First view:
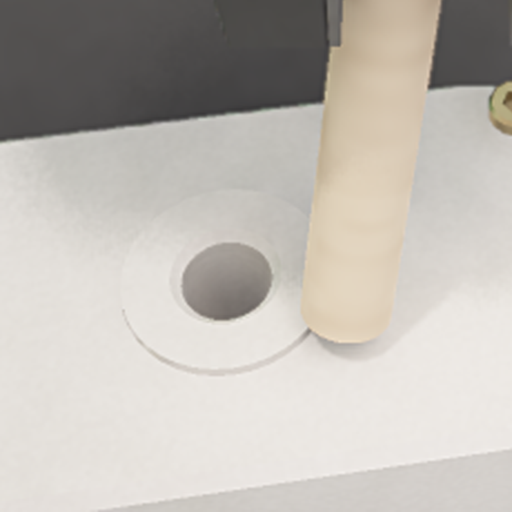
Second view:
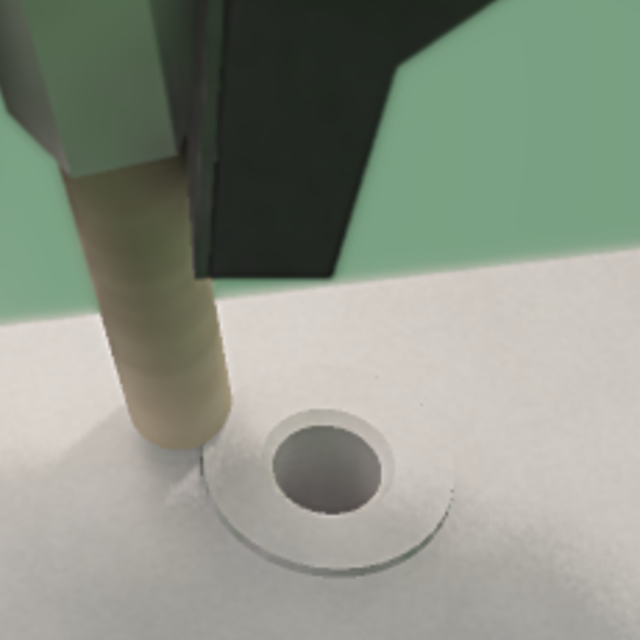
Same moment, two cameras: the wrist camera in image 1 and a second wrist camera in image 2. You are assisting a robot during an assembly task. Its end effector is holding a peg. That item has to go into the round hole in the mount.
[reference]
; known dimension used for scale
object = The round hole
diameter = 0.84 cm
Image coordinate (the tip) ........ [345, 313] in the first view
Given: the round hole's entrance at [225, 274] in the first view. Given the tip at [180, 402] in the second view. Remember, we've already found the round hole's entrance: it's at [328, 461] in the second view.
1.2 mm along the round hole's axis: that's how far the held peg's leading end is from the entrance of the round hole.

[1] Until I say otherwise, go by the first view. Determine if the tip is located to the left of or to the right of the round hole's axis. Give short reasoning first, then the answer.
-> Tip at [345, 313], round hole at [225, 274]
Gap along the axis ≈ 1.2 mm
Pushed straight in, it lands at [346, 320]
Its miss has a component of 114.5 px to the right
Scale that way ≈ 11.12 px/mm
Offset = 114.5 / 11.12 = 10.3 mm
Final answer: right
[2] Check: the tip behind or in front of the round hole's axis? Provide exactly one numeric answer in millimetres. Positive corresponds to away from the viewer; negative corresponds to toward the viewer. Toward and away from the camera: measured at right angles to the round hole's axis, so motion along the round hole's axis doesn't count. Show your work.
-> The first view: tip at [345, 313], round hole at [225, 274]
The second view: tip at [180, 402], round hole at [328, 461]
Let g be the gap along the axis, d the offset away from the first view's camera, and s the offset to the right in the first view
s ≈ 10.3 mm
In the first view it looks -5.3 mm out along the axis: 0.56 g + 0.82 d - 0.05 s = -5.3
In the second view it looks 2.7 mm out along the axis: 0.6 g - 0.75 d - 0.28 s = 2.7
Solving: g = 1.1 mm, d = -6.6 mm
Final answer: -6.6
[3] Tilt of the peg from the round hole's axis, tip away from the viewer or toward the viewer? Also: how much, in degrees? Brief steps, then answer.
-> Tip at [345, 313]
30 mm back along its center line: [384, 31]
If it were straight, that would be at [330, 94]
The difference has a component of 66.8 px away from the viewer
At about 9.73 px/mm, that's 66.8 / 9.73 = 6.9 mm
Its back end leans asin(6.9 / 30) = 13° that way, so its tip points toward the viewer
Final answer: toward, 13 degrees
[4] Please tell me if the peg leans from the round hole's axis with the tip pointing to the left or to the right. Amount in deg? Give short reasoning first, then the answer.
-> Tip at [345, 313]
30 mm back along its center line: [384, 31]
If it were straight, that would be at [330, 94]
The difference has a component of 65.5 px to the right
At about 12.86 px/mm, that's 65.5 / 12.86 = 5.1 mm
Its back end leans asin(5.1 / 30) = 10° that way, so its tip points to the left
Final answer: left, 10 degrees
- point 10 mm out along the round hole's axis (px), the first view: [215, 209]
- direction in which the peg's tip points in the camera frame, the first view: [-0.13, 0.87, 0.47]
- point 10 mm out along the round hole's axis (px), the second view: [339, 379]
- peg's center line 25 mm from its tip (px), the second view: [145, 254]
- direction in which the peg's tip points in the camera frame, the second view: [0.13, 0.53, 0.84]
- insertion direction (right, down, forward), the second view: [0.00, 0.73, 0.68]
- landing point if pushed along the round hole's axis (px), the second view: [179, 412]
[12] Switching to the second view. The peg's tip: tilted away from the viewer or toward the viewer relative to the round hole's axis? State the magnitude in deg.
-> away, 16 degrees
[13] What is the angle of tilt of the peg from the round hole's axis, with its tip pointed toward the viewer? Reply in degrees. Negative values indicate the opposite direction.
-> -16
